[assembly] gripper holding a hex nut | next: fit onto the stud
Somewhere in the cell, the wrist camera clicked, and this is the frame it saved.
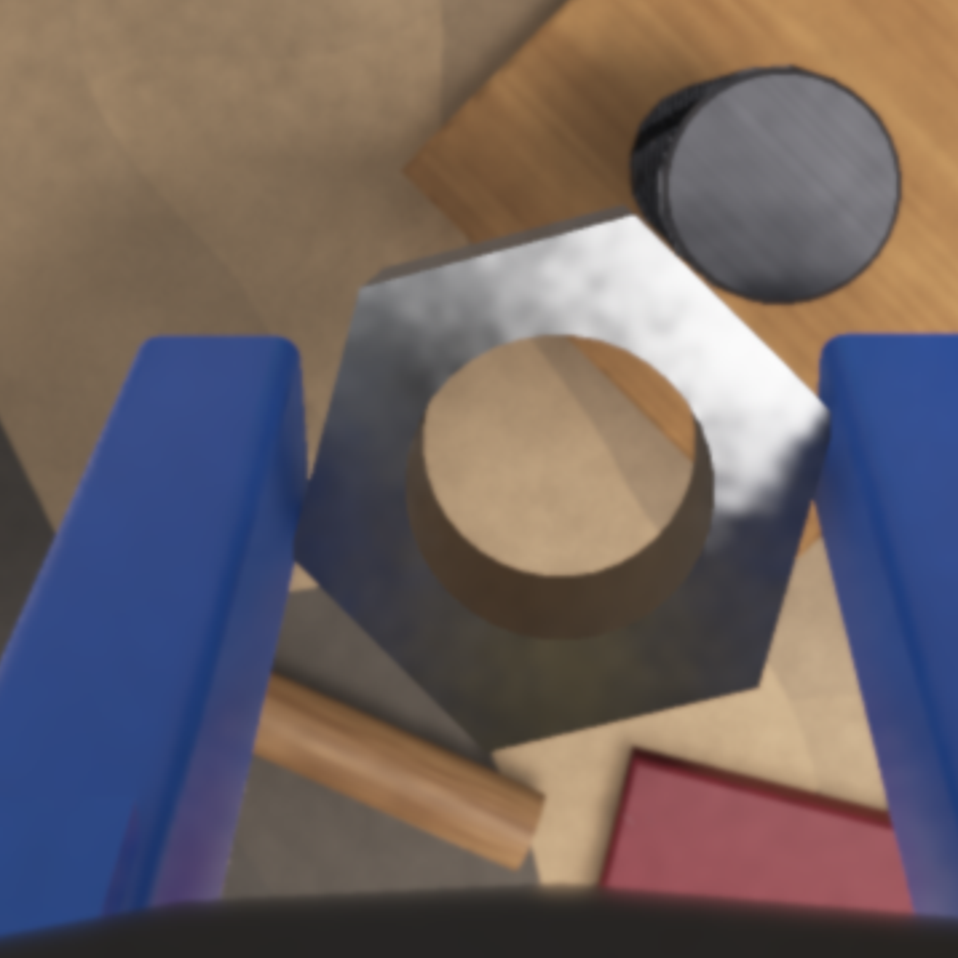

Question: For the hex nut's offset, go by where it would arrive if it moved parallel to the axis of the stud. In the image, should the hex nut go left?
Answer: No

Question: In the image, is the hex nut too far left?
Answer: Yes

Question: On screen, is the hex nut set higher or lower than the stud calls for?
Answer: lower
